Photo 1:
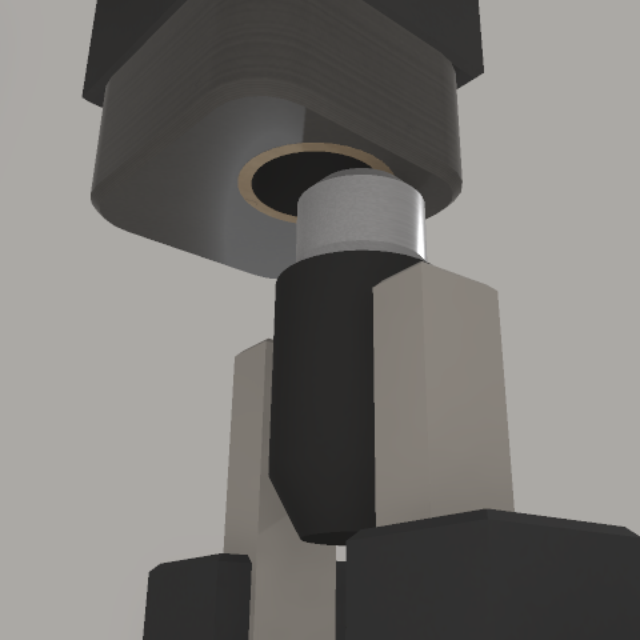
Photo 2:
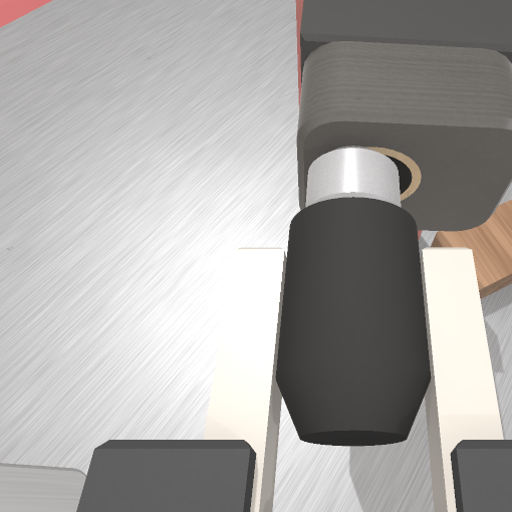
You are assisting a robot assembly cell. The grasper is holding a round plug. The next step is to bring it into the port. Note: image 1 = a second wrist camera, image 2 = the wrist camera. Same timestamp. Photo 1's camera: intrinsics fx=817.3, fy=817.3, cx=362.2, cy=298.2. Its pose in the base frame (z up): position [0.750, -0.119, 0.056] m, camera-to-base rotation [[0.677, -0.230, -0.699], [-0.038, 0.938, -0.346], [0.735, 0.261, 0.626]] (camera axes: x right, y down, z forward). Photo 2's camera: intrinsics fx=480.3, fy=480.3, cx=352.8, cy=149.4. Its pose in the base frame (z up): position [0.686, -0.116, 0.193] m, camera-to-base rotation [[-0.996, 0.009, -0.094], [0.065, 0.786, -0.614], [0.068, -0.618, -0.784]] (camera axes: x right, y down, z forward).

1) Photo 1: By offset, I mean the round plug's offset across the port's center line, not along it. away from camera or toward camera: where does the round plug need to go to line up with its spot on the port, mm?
toward camera, 0.8 mm

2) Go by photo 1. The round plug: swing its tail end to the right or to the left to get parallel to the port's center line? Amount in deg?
0.0°

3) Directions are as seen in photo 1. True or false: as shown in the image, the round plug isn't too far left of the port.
True

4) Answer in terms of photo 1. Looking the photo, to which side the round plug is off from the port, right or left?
Right

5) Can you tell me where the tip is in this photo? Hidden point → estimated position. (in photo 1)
[361, 191]

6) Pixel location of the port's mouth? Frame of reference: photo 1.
[317, 187]

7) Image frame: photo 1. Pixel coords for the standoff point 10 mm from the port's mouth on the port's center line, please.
[316, 255]

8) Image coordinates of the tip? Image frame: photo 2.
[353, 165]

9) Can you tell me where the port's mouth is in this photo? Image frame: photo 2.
[367, 179]

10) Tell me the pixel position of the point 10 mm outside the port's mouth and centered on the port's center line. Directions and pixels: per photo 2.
[368, 224]

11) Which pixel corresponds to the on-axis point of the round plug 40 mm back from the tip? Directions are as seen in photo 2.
[353, 400]

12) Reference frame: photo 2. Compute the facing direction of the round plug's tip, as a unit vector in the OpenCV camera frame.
[0.00, -0.79, 0.62]

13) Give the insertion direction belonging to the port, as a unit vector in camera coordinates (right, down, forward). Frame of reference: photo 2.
[0.00, -0.79, 0.62]

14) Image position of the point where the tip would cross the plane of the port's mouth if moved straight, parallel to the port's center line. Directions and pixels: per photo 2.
[353, 164]

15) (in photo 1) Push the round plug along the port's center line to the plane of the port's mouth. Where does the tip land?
[361, 190]
